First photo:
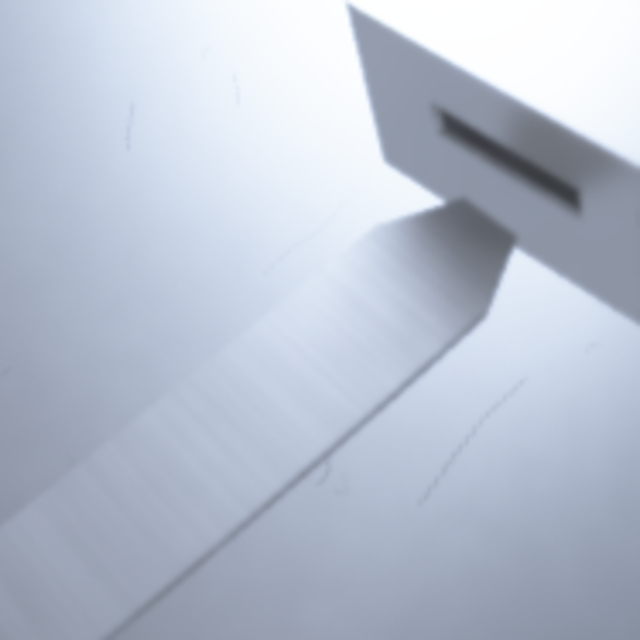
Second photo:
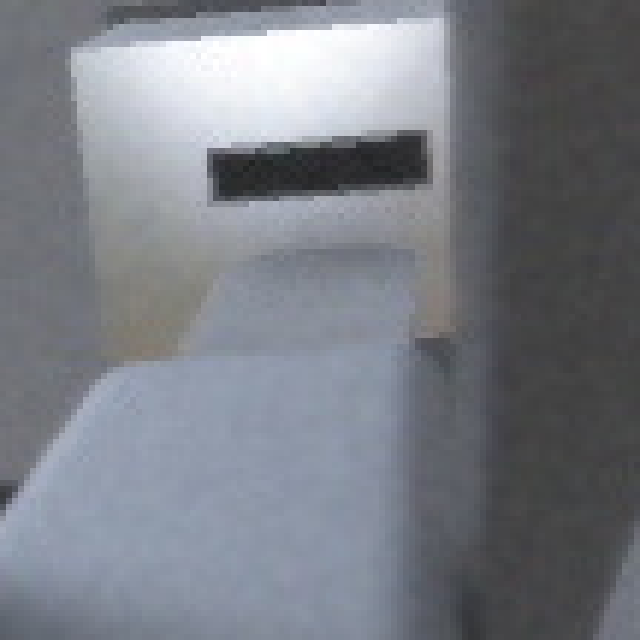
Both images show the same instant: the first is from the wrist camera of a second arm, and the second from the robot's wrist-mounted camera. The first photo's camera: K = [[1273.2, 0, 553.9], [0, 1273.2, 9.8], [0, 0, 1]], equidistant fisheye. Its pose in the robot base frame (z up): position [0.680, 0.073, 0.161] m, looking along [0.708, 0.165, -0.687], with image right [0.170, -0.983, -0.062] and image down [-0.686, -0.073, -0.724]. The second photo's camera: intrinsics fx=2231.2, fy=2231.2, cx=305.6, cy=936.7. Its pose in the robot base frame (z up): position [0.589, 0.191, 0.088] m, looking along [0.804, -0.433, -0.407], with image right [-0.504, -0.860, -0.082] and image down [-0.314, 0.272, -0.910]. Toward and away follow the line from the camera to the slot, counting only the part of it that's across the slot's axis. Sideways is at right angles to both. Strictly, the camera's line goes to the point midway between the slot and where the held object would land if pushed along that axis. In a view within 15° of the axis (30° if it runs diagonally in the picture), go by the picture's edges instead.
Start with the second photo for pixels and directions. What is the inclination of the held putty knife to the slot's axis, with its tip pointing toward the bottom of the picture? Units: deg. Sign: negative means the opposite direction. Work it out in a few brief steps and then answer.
Tip at (324, 251)
50 mm back along its center line: (290, 363)
If it were straight, that would be at (347, 357)
The difference has a component of 5.8 px toward the bottom of the picture
At about 17.06 px/mm, that's 5.8 / 17.06 = 0.3 mm
Its back end leans asin(0.3 / 50) = 0° that way
Answer: 0

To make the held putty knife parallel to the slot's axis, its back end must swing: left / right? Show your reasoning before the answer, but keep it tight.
Tip at (324, 251)
50 mm back along its center line: (290, 363)
If it were straight, that would be at (347, 357)
The difference has a component of 56.8 px left
At about 16.74 px/mm, that's 56.8 / 16.74 = 3.4 mm
Its back end leans asin(3.4 / 50) = 4° that way, so its tip points right
Answer: right

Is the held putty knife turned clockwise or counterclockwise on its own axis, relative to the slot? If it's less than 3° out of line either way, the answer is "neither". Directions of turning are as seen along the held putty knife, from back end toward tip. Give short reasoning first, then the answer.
Across its tip, its midline runs from (280, 255) to (368, 248)
Matched to the slot, that would run from (280, 255) to (368, 248)
So it's rolled about 0°
Answer: neither

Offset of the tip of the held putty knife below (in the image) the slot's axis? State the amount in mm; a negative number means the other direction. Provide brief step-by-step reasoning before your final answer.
Tip at (324, 251), slot at (320, 167)
Gap along the axis ≈ 2.7 mm
Pushed straight in, it lands at (323, 247)
Its miss has a component of 79.9 px toward the bottom of the picture
Scale that way ≈ 12.97 px/mm
Offset = 79.9 / 12.97 = 6.2 mm
Answer: 6.2
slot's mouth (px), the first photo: (504, 159)
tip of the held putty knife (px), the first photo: (490, 218)
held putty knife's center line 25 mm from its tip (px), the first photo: (290, 387)
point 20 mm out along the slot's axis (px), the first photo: (352, 304)
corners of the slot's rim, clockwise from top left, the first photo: (434, 106), (576, 191), (578, 215), (439, 130)
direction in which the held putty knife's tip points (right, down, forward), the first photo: [0.68, -0.53, 0.50]
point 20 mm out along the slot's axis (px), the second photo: (327, 193)
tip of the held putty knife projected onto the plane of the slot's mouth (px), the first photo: (508, 200)

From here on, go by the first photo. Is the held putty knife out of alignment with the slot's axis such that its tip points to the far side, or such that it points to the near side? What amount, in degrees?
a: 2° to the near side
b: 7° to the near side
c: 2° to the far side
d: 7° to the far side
a
